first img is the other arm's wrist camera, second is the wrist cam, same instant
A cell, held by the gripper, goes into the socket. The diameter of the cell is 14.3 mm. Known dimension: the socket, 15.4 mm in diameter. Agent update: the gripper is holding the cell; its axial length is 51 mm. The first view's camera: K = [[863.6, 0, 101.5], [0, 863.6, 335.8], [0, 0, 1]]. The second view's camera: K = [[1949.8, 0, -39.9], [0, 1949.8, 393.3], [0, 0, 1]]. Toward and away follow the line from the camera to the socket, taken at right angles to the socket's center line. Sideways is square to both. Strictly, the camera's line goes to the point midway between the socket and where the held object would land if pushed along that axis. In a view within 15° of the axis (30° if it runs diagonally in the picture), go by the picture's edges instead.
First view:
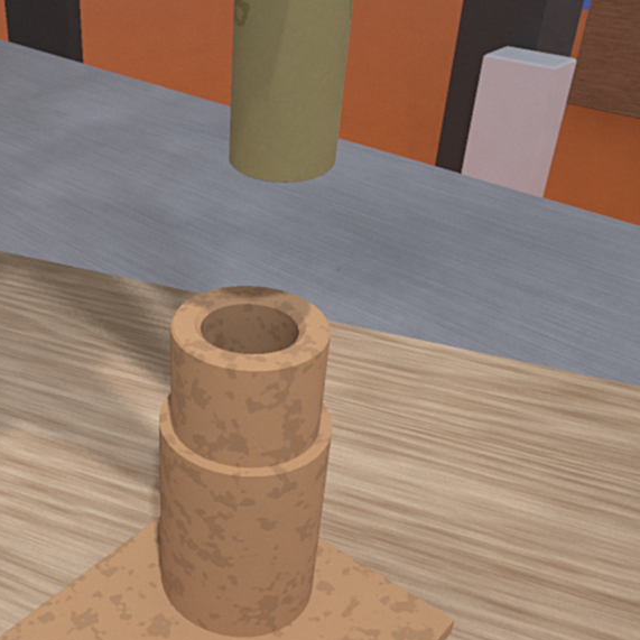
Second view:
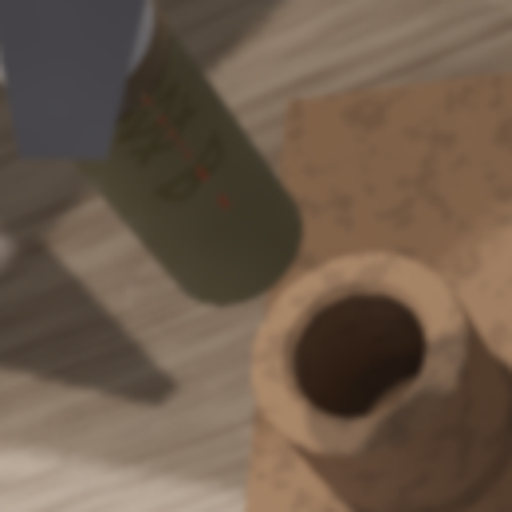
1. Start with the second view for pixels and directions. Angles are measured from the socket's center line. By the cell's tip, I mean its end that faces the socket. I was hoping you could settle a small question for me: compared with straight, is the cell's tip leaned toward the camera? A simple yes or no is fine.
Yes
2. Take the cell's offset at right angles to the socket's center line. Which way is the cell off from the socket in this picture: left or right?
left
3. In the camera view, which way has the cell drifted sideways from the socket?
To the left
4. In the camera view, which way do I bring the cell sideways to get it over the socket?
To the right
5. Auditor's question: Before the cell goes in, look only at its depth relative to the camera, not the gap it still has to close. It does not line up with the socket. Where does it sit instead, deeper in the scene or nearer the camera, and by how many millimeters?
Deeper in the scene, 2.0 mm
